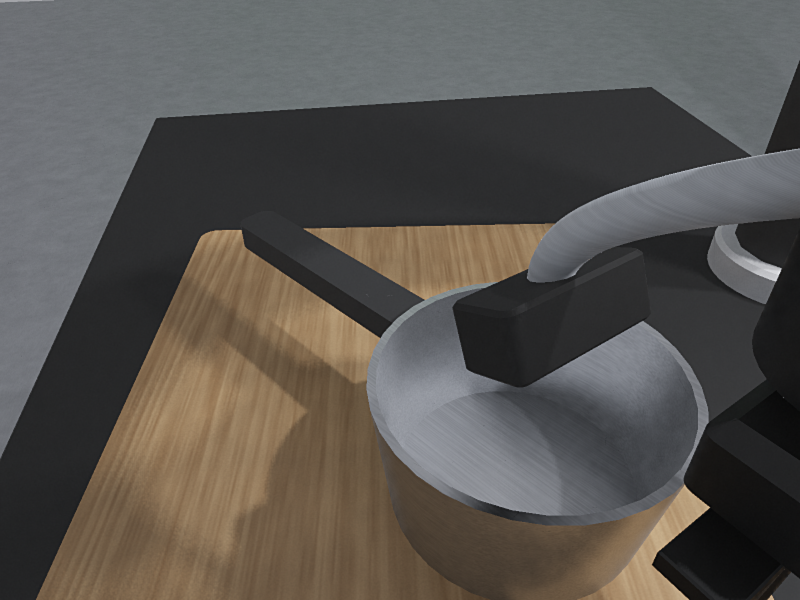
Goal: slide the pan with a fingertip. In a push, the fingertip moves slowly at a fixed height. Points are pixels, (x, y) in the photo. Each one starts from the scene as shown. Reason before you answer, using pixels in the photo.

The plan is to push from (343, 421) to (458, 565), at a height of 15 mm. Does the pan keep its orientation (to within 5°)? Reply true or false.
Center of mass: (503, 432)
Looking along the push, its line passes 49 mm right of the center of mass.
Pushing on the right turns it counterclockwise.
Answer: false

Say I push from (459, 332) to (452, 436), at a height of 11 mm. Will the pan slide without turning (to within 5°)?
Center of mass: (503, 432)
Looking along the push, its line passes 22 mm right of the center of mass.
Pushing on the right turns it counterclockwise.
Answer: No
